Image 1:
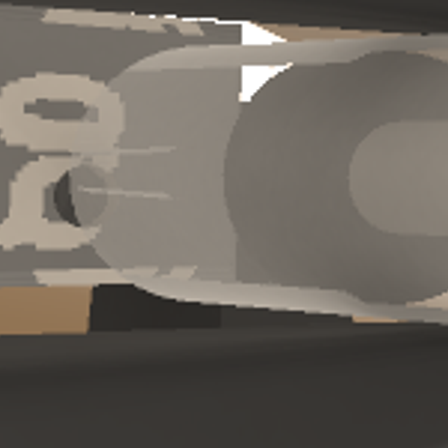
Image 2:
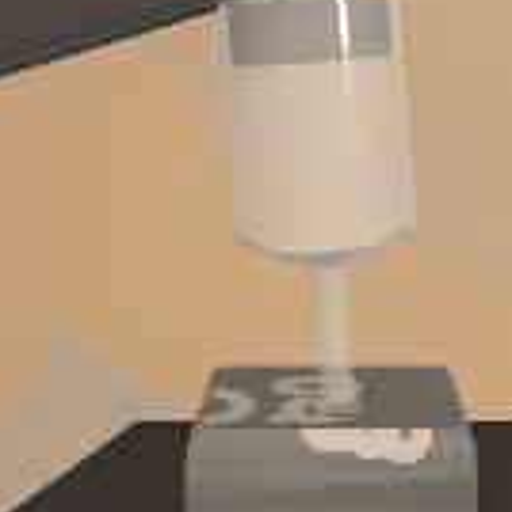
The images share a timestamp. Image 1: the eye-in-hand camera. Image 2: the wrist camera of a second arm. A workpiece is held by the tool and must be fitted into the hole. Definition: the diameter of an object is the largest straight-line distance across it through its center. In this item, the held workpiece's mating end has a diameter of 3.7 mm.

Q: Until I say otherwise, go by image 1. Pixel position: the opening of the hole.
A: (86, 196)
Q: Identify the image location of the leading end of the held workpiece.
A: (91, 171)
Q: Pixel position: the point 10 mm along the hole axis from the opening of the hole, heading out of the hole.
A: (168, 199)
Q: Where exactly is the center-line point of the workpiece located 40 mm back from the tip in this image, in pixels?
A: (409, 177)
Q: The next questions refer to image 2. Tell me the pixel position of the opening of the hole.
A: (337, 407)
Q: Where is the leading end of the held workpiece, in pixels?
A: (338, 398)
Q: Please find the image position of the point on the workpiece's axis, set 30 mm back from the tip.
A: (314, 91)
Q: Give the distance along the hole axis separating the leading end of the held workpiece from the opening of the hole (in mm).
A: 0.3 mm
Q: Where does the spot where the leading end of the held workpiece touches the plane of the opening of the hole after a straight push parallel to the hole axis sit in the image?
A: (338, 401)
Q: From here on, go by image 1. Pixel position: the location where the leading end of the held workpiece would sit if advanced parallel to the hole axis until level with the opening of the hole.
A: (88, 171)
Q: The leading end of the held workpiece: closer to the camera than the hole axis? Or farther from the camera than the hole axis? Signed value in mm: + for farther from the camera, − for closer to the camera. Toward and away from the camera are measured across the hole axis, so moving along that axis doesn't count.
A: 0.1
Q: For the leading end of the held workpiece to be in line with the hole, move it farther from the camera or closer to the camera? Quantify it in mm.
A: Closer, 0.1 mm
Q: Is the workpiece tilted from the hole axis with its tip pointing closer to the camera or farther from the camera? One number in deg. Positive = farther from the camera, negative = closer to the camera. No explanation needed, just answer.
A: 4
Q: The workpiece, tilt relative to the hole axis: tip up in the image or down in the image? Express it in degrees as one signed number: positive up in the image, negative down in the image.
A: 0
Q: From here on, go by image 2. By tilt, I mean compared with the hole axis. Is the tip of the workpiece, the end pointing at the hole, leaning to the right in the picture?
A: Yes
